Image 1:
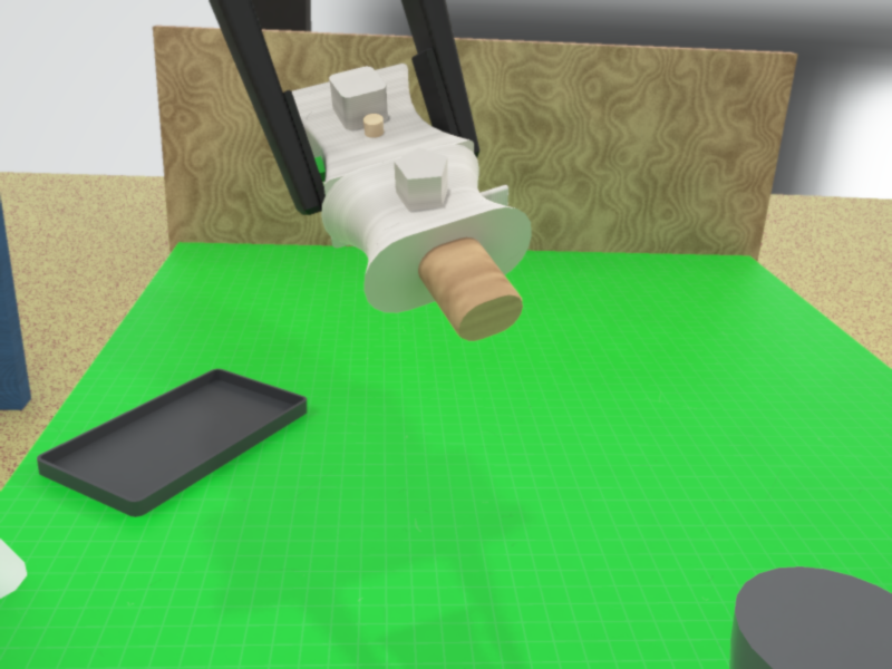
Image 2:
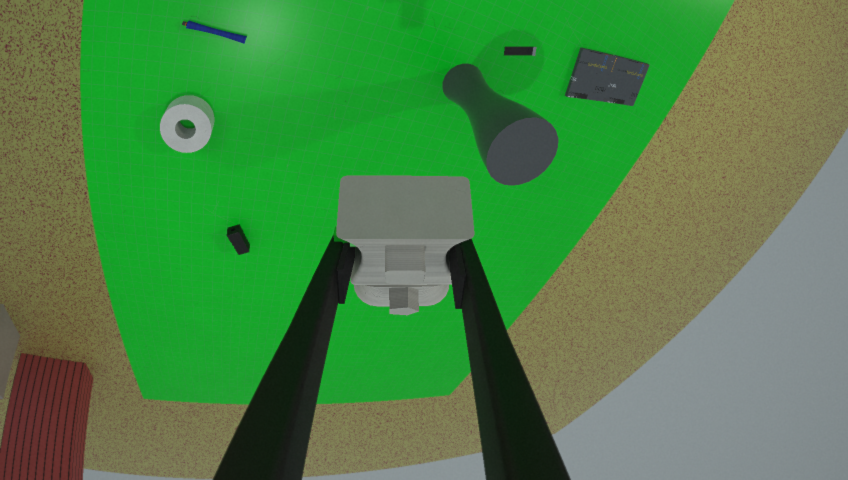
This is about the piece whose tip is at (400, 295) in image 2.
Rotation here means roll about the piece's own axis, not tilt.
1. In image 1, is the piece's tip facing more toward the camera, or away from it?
toward
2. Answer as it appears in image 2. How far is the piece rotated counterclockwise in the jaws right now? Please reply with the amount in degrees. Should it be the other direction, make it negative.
3
